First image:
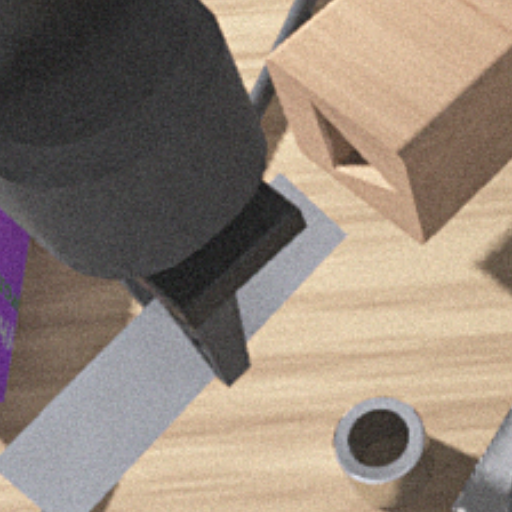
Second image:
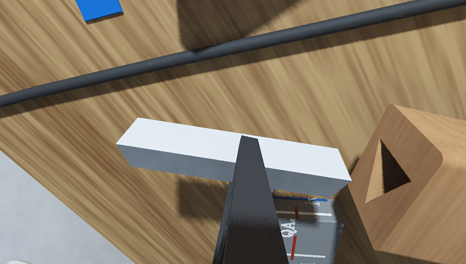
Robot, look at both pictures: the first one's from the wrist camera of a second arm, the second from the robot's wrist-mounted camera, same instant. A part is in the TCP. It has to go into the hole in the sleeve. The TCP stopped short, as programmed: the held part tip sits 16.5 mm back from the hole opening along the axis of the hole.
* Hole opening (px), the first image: [346, 154]
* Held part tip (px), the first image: [309, 208]
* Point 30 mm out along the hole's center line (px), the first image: [253, 239]
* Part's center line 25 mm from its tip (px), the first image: [233, 287]
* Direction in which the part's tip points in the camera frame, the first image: [0.60, -0.70, 0.39]
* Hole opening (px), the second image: [383, 173]
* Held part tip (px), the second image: [339, 175]
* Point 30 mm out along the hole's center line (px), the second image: [309, 157]
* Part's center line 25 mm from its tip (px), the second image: [277, 165]
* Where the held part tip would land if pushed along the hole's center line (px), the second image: [378, 184]
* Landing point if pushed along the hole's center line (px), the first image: [359, 162]
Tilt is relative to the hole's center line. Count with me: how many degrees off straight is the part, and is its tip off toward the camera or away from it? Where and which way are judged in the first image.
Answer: 2 degrees, away from the camera.
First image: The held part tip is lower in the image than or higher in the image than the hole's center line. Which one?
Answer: Lower
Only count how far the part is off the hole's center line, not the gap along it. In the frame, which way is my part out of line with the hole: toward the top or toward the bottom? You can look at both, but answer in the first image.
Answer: bottom
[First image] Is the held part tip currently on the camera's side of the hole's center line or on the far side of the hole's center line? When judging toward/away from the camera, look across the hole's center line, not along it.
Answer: Camera's side
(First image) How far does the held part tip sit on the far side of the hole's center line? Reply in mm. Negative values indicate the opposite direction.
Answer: -3.3
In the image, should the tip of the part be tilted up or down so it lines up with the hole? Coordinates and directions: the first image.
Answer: down
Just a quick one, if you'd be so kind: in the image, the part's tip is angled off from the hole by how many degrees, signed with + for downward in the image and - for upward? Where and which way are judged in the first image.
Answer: -3°
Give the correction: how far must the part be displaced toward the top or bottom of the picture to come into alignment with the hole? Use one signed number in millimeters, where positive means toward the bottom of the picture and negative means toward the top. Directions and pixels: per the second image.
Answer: -4.4 mm
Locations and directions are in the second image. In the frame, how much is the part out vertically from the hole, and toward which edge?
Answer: 4.4 mm, toward the bottom edge
